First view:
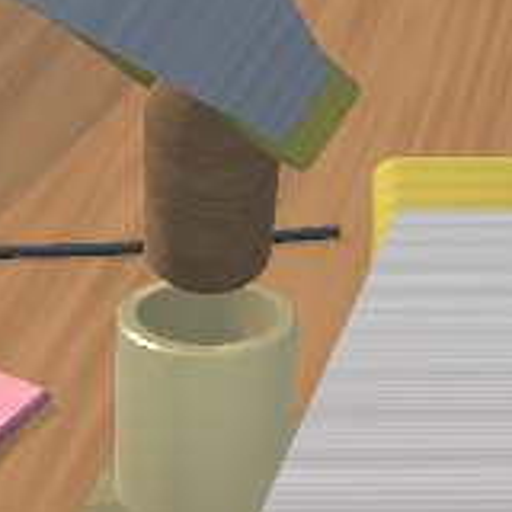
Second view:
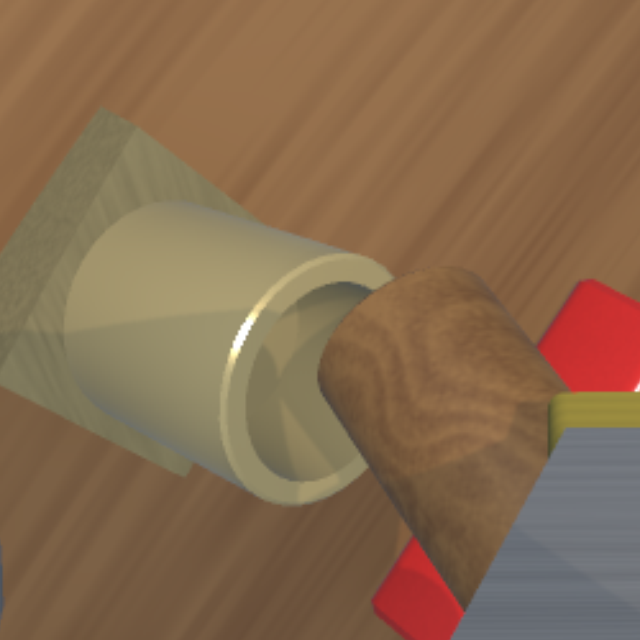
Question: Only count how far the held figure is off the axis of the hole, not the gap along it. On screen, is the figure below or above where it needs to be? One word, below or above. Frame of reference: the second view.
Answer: above
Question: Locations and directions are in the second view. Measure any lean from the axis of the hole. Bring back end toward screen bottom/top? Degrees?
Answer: Toward screen top, 27.1°
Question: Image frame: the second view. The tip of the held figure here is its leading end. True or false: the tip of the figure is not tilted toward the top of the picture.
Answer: False
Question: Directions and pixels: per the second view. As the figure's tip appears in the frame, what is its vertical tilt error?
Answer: Tip tilted up
